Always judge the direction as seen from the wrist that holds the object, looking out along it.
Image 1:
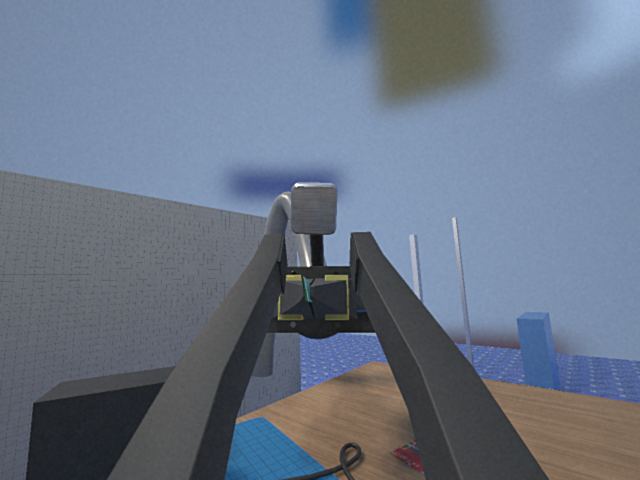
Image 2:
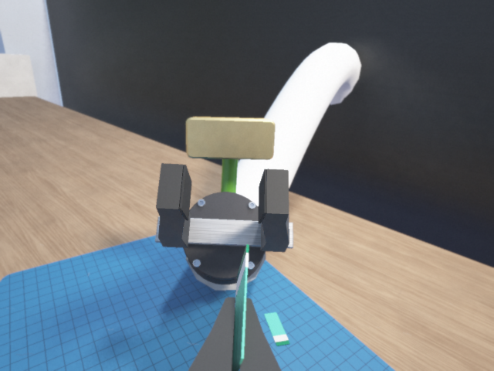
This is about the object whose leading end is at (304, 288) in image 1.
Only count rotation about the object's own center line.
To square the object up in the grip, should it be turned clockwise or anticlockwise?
Anticlockwise
